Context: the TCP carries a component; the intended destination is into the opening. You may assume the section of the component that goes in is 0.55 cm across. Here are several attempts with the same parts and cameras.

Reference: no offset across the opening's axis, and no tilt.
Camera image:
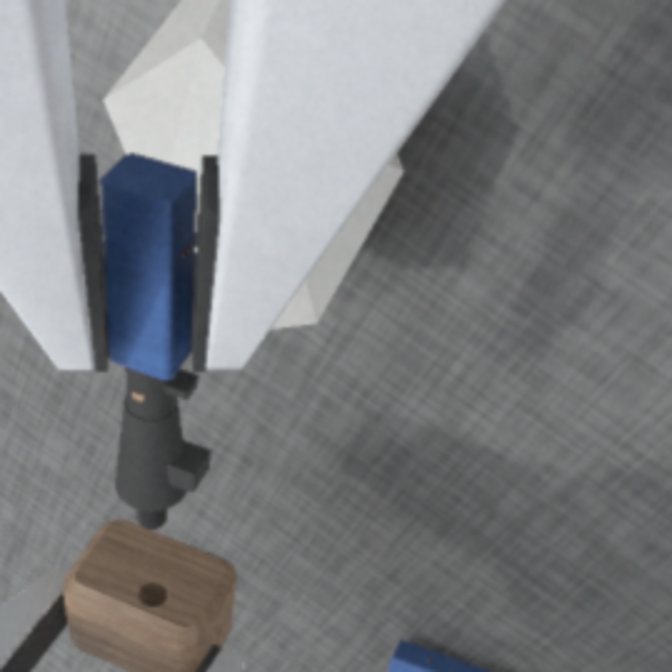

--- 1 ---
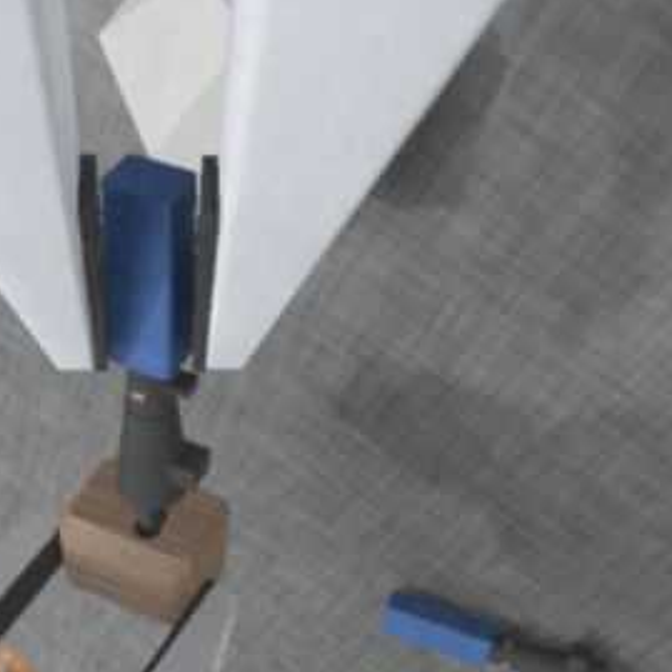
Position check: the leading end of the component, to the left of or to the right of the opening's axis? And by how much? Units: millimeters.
Right, 1.0 mm

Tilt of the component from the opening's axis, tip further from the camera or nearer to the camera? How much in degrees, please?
Further, 0.4°

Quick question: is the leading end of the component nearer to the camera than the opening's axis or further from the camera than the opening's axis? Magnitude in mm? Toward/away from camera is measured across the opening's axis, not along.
Nearer, 11.0 mm
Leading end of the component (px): (152, 516)
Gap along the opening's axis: 16.3 mm

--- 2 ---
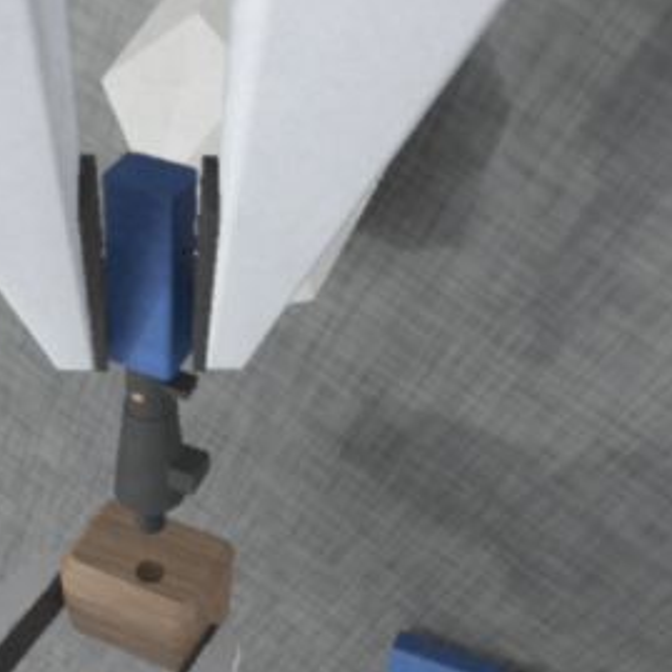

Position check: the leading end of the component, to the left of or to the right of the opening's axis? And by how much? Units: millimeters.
Right, 0.2 mm

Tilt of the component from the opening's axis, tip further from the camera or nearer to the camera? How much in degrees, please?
Nearer, 0.3°

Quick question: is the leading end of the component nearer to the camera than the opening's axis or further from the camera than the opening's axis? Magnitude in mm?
Nearer, 4.7 mm
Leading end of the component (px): (150, 523)
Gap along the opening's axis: 19.5 mm
